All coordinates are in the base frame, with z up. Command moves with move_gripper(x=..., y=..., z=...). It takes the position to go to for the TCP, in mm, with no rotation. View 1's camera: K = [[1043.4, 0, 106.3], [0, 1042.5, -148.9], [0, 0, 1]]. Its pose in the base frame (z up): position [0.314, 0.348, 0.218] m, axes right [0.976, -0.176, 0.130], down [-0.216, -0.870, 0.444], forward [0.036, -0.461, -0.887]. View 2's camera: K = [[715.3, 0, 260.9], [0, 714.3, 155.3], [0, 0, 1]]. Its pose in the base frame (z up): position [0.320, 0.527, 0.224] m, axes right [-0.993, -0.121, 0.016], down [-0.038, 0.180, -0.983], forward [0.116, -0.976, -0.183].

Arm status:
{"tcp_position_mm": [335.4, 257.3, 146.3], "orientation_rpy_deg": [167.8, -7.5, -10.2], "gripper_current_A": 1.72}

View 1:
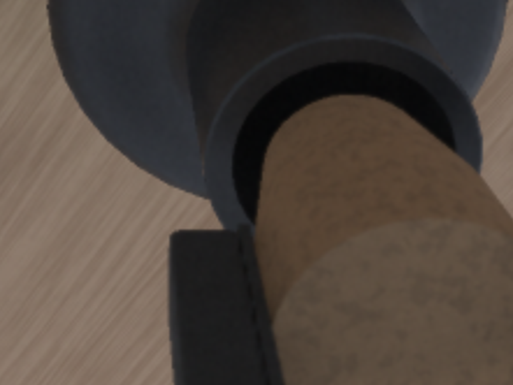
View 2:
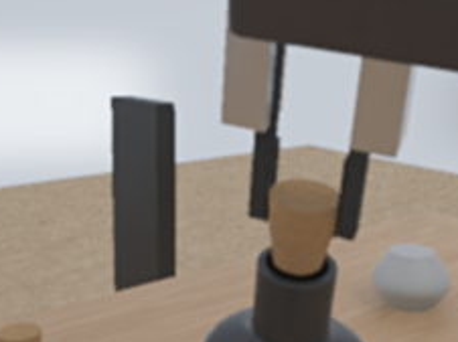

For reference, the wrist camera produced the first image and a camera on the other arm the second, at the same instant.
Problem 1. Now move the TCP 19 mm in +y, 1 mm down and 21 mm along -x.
move_gripper(x=314.4, y=276.3, z=145.3)

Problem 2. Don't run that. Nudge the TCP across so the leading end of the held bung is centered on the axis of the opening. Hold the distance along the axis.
move_gripper(x=335.4, y=257.3, z=146.3)
